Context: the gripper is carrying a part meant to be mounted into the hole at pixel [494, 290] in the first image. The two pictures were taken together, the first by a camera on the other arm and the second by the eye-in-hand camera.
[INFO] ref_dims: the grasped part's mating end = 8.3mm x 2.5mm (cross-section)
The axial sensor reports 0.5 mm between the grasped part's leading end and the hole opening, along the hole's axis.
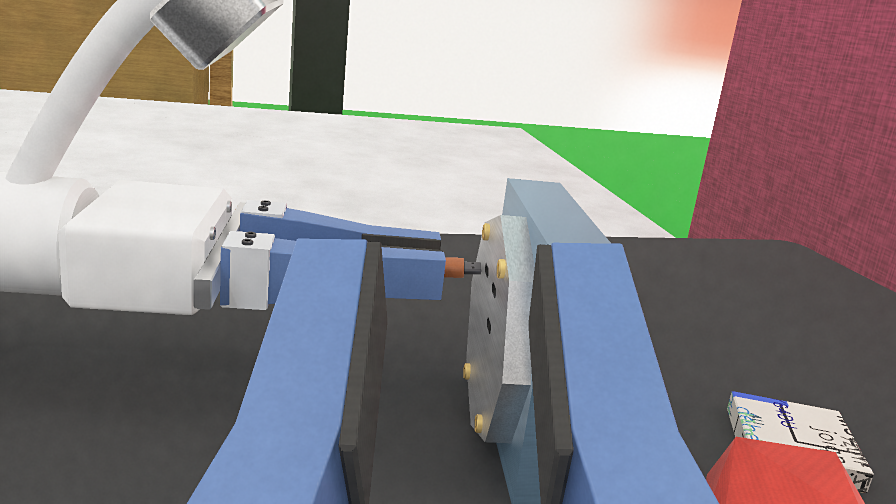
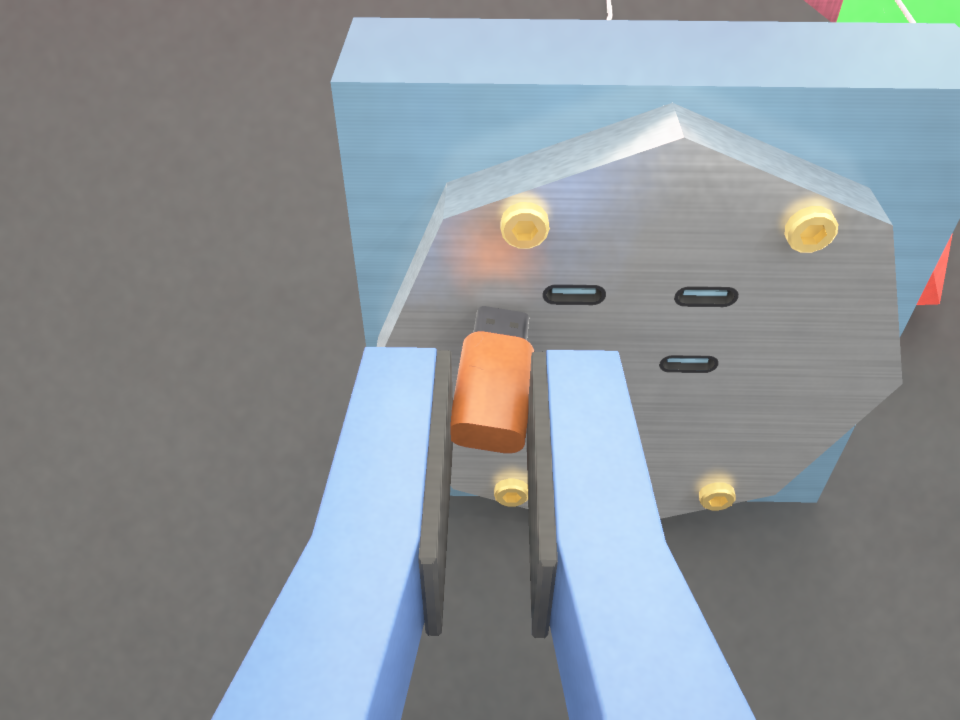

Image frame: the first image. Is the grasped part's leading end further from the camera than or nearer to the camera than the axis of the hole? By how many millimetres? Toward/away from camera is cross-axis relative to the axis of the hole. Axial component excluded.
30.3 mm further
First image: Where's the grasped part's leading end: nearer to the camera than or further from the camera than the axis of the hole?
Further
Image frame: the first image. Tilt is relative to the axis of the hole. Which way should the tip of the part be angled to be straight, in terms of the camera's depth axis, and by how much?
Away from the camera, 7°
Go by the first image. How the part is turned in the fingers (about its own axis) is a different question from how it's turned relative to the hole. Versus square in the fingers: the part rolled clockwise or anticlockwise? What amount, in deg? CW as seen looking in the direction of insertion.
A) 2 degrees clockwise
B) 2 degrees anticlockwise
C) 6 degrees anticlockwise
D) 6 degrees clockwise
D
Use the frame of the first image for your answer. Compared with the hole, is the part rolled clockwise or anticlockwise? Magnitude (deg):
7 degrees clockwise
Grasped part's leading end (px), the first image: (480, 268)
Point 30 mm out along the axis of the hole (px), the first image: (413, 284)
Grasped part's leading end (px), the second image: (503, 313)
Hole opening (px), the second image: (706, 296)
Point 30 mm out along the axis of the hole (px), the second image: (750, 447)
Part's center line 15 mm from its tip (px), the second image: (493, 387)
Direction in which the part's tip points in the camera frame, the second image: [0.12, -0.75, 0.65]
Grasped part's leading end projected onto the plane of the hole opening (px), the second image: (503, 311)
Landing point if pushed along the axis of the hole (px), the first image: (482, 268)
